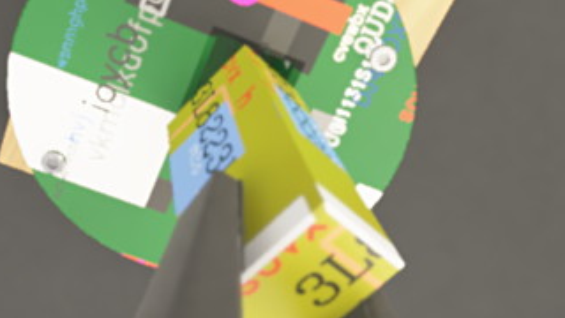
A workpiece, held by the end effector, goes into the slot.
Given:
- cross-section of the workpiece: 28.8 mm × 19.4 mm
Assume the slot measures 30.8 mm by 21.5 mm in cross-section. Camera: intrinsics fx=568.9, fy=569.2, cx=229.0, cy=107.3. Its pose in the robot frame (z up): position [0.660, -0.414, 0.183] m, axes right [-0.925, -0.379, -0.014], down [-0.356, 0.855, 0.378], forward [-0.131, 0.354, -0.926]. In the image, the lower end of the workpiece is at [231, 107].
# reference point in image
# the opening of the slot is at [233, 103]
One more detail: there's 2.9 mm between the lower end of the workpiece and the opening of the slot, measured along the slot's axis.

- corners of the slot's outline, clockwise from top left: [217, 35], [295, 66], [248, 165], [175, 138]
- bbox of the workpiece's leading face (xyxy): [169, 47, 292, 161]
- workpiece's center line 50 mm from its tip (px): [274, 229]
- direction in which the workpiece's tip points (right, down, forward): [-0.15, -0.44, 0.89]
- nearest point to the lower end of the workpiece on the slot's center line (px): [233, 107]
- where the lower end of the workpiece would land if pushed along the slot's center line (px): [231, 102]
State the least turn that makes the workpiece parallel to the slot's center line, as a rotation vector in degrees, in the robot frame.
[0, 10, 0]
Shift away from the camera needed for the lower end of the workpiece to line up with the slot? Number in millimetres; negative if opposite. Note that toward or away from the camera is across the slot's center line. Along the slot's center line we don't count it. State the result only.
0
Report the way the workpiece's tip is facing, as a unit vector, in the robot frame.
[0.18, 0.00, -0.98]
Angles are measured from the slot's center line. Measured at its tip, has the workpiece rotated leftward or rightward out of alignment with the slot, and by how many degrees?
Leftward, 10°
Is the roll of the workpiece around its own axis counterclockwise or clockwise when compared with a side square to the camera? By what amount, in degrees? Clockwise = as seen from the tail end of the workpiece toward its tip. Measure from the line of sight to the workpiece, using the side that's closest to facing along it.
counterclockwise, 28°
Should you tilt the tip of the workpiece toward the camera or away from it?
away
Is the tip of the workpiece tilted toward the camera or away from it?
toward
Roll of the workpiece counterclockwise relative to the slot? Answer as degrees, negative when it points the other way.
-22
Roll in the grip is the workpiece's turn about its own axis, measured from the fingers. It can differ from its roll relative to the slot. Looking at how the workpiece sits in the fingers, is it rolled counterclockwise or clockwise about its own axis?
clockwise
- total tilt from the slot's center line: 10°
